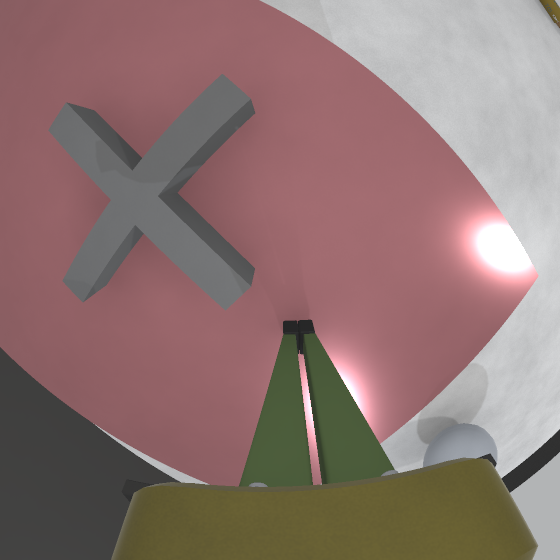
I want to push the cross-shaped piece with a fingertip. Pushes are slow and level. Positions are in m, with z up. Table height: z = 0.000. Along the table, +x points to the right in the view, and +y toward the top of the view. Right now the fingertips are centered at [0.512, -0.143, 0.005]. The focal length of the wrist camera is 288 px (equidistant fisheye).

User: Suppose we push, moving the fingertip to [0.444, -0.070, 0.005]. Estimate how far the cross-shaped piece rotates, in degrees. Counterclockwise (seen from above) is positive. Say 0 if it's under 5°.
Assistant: 0
